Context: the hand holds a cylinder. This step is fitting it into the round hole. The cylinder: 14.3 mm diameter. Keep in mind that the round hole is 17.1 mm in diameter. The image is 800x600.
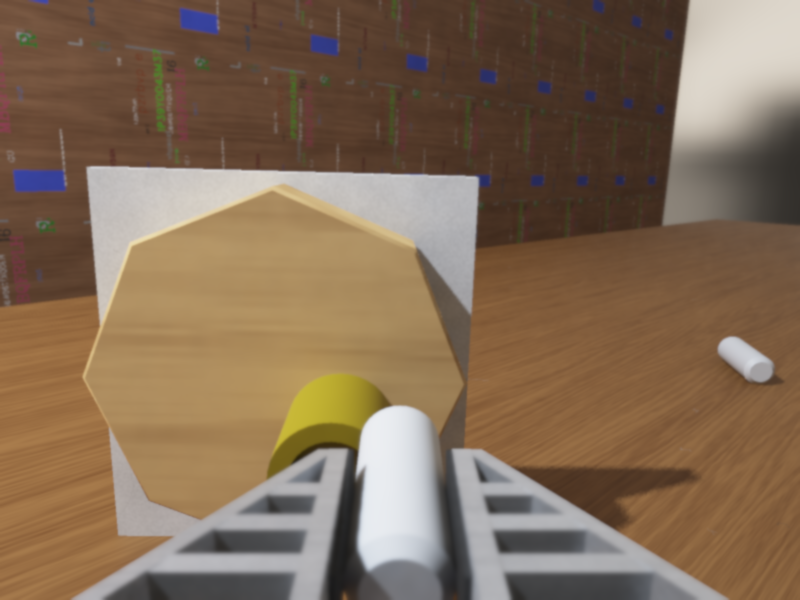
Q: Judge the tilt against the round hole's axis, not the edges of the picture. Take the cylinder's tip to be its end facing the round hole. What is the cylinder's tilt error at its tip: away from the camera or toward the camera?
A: The tip is off by 3° toward the camera.
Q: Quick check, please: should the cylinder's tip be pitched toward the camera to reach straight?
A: No
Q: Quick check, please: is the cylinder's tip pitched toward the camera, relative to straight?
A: Yes
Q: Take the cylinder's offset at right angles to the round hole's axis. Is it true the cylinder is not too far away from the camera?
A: Yes
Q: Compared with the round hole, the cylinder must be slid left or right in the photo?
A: Left
